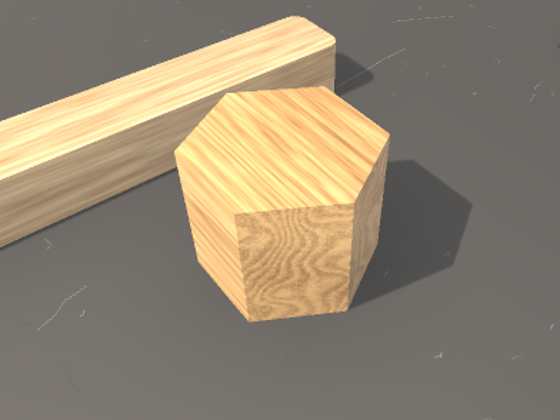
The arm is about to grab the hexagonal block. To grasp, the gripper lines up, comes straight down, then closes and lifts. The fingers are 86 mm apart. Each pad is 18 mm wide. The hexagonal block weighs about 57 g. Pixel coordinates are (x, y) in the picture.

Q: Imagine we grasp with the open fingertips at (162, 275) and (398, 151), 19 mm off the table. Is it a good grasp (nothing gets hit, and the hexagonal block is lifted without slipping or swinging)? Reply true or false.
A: true
